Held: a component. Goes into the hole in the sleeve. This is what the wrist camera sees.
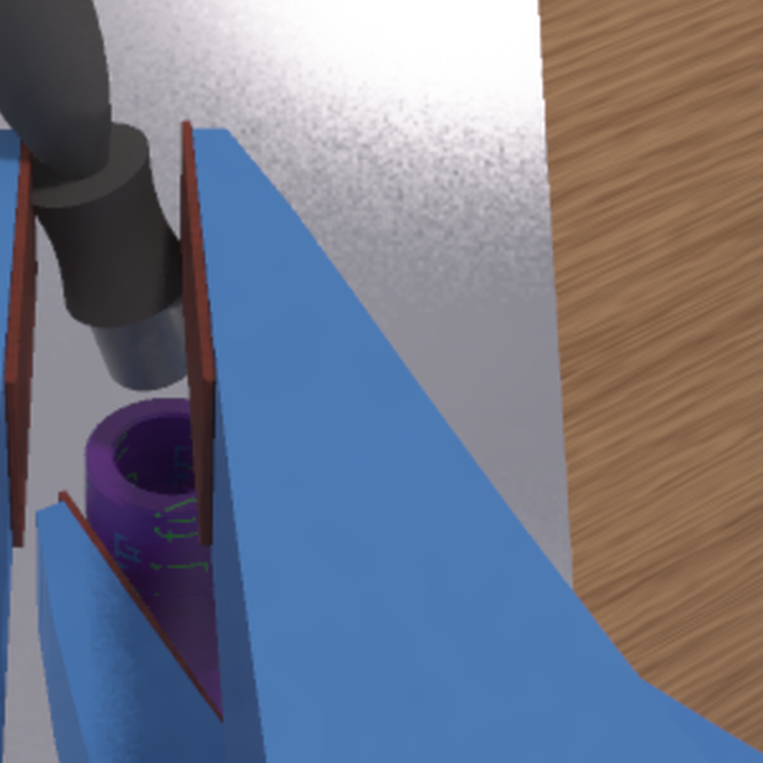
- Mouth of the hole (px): (170, 452)
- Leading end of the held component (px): (157, 357)
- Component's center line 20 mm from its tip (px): (95, 197)
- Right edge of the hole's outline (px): (228, 453)
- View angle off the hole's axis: 48°
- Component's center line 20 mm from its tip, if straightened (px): (158, 186)
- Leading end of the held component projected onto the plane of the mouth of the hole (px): (157, 443)
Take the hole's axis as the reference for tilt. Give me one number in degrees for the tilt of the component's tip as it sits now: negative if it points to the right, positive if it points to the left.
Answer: -17°
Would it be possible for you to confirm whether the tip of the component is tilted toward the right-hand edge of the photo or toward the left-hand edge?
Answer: It is tilted toward the right-hand edge.
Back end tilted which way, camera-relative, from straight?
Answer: Toward the camera.
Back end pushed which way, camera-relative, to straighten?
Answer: Away from the camera.
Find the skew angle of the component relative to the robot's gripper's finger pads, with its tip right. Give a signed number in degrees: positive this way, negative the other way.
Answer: 17
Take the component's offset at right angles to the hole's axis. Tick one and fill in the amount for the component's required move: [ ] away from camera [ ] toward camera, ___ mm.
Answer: Toward camera, 1.2 mm
